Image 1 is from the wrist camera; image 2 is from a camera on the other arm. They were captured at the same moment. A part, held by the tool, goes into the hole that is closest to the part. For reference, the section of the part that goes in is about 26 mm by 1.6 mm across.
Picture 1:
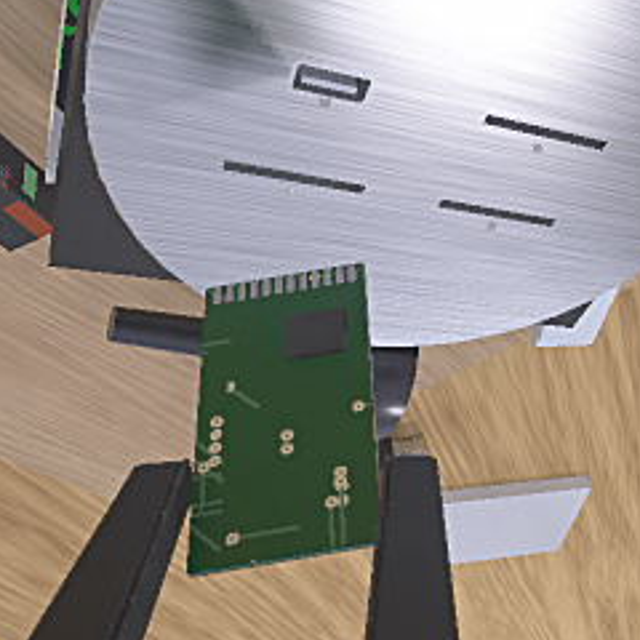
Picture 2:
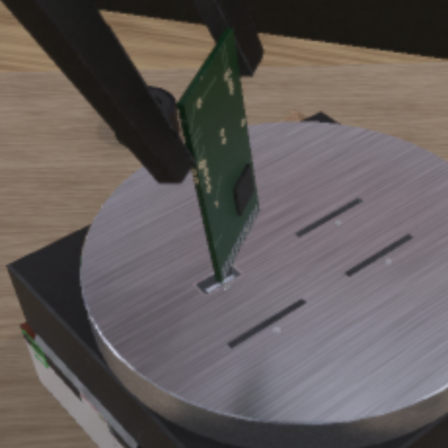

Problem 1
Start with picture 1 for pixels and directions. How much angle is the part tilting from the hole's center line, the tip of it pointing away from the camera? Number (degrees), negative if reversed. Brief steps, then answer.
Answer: If it were straight, the part would be seen about 49° from end-on
It's seen about 47° from end-on
Its rear end leans 49 - 47 = 2° towards the camera, so its tip points away from the camera
So: +2

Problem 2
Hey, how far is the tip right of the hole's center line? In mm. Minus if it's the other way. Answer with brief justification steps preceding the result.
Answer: Tip at (286, 277), hole at (296, 177)
Gap along the axis ≈ 28.4 mm
Pushed straight in, it lands at (272, 159)
Its miss has a component of 21.2 px left
Scale that way ≈ 5.57 px/mm
Offset = 21.2 / 5.57 = 3.8 mm
So: -3.8

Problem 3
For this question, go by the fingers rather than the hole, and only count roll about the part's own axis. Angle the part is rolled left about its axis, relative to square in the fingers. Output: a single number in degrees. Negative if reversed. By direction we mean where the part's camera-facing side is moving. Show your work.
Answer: Across its tip, its midline runs from (207, 290) to (364, 264)
Square in the fingers, that would run from (205, 285) to (365, 269)
So it's rolled about 6° left
So: +6

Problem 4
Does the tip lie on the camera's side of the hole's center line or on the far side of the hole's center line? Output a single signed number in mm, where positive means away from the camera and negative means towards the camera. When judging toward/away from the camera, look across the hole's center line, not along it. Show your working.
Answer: Picture 1: tip at (286, 277), hole at (296, 177)
Picture 2: tip at (238, 246), hole at (267, 322)
Let g be the gap along the axis, d the offset away from picture 1's camera, and s the offset to the right in picture 1
s ≈ -3.8 mm
In picture 1 it looks 15.8 mm out along the axis: 0.69 g + 0.73 d + 0.01 s = 15.8
In picture 2 it looks 19.1 mm out along the axis: 0.69 g - 0.39 d + 0.61 s = 19.1
Solving: g = 28.2 mm, d = -5.0 mm
So: -5.0

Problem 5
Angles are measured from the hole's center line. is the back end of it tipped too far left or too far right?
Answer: left

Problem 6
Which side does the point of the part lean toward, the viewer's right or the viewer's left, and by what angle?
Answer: The viewer's right, 5°

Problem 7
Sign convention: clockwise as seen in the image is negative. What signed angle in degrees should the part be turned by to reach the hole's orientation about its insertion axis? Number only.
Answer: -30
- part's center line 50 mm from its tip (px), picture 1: (285, 556)
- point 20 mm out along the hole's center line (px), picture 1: (307, 257)
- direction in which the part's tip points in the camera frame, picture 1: [-0.14, -0.78, 0.61]
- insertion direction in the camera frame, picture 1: [-0.22, -0.80, 0.57]
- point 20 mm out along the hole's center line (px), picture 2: (265, 268)
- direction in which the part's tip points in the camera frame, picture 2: [0.04, 0.56, 0.82]
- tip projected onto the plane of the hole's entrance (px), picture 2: (244, 325)
